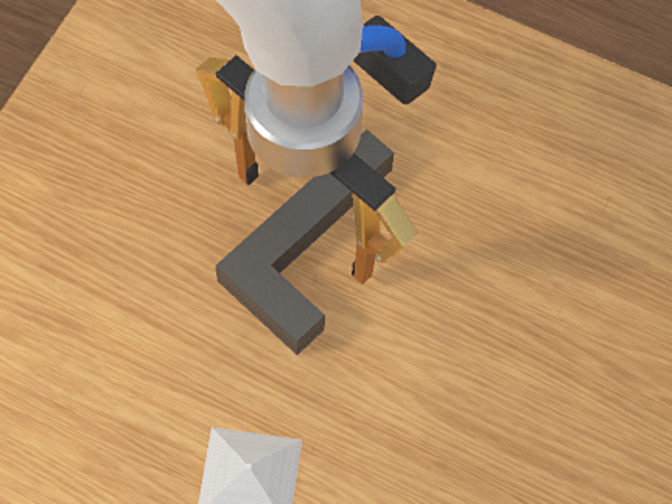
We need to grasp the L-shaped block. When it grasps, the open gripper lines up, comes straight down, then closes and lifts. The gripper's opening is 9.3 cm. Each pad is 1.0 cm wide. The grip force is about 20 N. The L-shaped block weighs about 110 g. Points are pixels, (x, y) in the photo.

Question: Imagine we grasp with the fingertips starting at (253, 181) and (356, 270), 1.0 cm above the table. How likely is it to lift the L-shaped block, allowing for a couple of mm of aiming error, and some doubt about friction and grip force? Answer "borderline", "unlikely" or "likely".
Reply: likely
